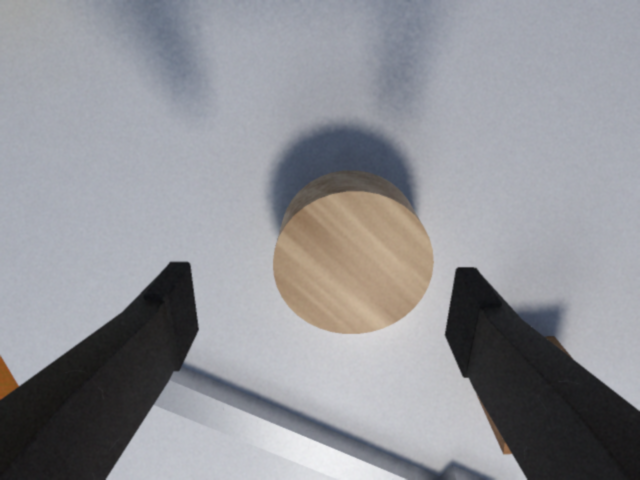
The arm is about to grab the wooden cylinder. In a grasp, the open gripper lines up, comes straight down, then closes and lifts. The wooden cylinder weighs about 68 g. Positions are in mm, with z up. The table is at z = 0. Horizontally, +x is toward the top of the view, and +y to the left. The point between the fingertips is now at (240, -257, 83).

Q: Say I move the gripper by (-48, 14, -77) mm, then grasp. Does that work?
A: No
